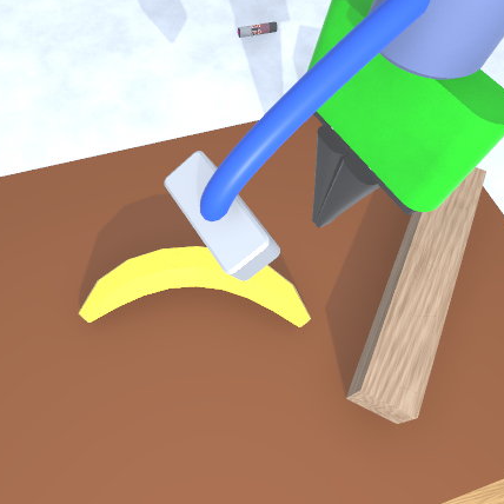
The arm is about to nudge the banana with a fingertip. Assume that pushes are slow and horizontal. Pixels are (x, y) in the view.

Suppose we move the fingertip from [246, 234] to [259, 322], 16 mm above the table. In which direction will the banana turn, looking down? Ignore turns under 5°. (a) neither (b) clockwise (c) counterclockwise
b
